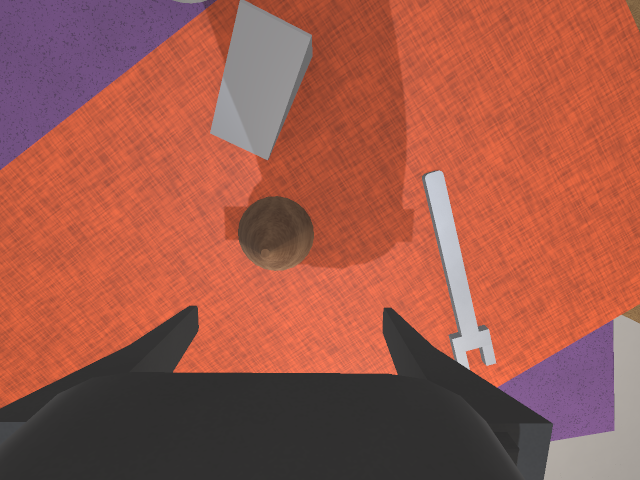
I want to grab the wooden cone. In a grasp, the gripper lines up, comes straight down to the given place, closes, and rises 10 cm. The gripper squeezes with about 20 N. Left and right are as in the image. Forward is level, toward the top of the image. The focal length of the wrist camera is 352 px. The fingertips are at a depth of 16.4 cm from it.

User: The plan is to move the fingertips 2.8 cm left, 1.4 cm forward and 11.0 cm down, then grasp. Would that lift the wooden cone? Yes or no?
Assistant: Yes

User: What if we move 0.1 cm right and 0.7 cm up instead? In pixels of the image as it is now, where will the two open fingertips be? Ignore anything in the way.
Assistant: (195, 324) and (387, 325)

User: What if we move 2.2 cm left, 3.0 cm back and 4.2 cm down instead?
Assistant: (188, 336) and (332, 337)
